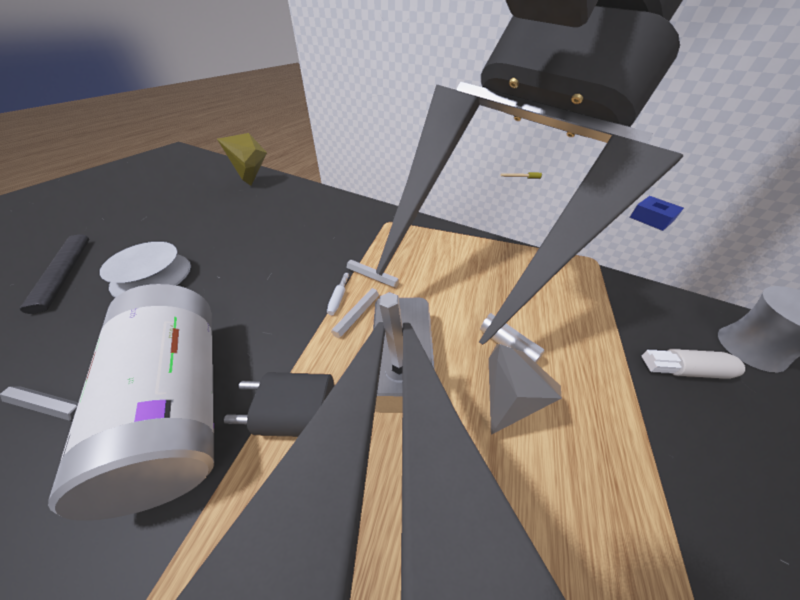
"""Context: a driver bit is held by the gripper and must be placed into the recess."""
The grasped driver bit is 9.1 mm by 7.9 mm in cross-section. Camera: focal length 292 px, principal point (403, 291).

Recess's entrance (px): (399, 367)
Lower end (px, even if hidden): (399, 360)
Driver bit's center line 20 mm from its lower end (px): (395, 338)
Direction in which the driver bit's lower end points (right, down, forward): [0.08, 0.71, 0.70]
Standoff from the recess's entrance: 6.6 mm
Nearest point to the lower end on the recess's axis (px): (399, 360)
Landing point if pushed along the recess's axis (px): (399, 367)
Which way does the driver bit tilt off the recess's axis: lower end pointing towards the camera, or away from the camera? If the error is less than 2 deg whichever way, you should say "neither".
neither
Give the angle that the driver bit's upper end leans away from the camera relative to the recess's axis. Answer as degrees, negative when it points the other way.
0
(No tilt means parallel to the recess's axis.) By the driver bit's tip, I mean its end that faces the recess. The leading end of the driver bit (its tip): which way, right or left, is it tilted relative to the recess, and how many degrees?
Right, 6°
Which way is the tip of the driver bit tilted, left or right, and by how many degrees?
Right, 6 degrees
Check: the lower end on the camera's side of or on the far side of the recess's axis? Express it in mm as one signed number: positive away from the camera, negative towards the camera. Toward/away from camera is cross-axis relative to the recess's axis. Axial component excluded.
0.0
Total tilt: 6 deg
